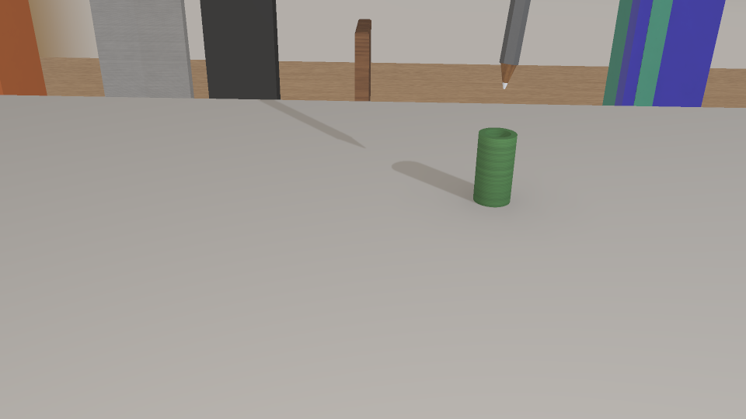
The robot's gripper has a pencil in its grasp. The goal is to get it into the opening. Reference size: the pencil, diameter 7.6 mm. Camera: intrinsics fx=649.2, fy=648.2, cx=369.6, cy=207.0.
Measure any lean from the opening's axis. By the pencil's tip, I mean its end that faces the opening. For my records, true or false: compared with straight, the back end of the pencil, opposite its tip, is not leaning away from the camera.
False

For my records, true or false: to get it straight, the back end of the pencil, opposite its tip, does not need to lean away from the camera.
True

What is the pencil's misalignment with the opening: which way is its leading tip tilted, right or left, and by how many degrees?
Left, 5.0 degrees

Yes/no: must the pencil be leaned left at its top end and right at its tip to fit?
yes

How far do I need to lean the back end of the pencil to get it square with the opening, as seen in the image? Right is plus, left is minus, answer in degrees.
-5.0°

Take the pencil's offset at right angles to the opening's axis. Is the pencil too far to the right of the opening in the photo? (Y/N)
Y

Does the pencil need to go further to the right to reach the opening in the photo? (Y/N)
N
